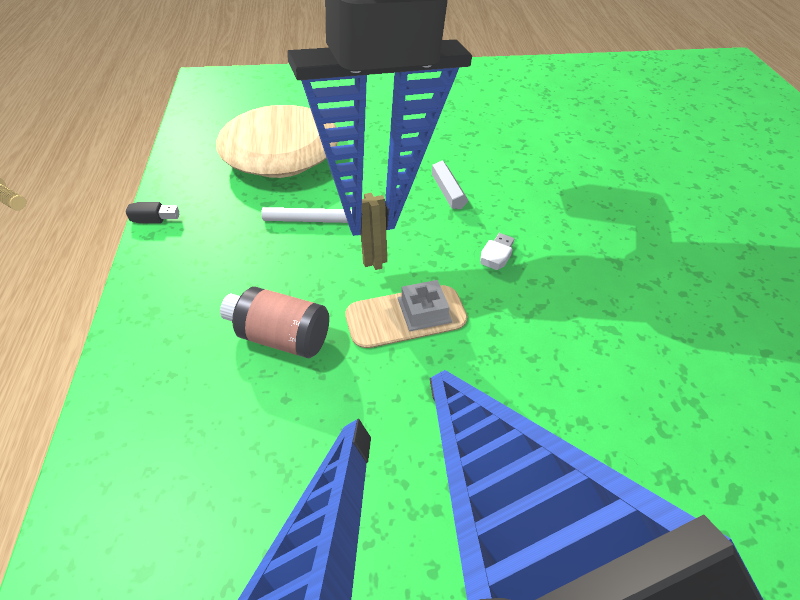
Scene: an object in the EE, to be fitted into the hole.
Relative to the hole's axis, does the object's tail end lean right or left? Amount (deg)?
Left, 2 degrees
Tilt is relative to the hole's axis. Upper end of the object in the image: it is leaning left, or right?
left
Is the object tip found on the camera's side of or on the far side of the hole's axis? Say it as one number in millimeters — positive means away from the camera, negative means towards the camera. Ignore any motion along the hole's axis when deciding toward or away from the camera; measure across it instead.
25.9
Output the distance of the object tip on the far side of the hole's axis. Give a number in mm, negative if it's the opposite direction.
25.9
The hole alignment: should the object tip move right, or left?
Right
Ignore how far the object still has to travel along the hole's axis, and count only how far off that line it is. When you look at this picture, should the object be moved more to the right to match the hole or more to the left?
right
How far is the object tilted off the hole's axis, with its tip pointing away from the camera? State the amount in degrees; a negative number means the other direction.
-8
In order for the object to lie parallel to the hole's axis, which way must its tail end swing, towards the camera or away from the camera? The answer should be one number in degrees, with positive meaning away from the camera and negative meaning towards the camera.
-8
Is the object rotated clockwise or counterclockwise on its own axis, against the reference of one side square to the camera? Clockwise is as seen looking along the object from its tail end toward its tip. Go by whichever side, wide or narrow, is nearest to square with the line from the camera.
Counterclockwise
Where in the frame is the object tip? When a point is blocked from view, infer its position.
(375, 262)
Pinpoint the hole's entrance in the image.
(425, 296)
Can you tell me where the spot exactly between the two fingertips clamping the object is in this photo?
(372, 228)
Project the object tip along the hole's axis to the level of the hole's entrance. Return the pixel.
(375, 265)
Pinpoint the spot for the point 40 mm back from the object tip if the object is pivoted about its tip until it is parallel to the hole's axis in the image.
(373, 214)
